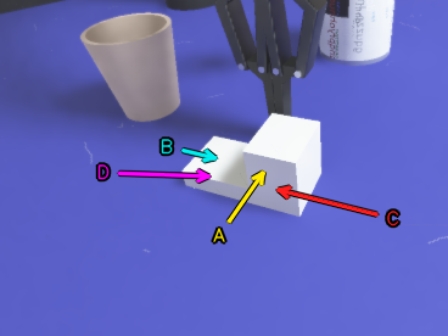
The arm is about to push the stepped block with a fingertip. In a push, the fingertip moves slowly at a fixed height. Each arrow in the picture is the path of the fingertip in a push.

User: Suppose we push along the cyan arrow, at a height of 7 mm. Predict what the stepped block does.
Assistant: It slides along with almost no turn.
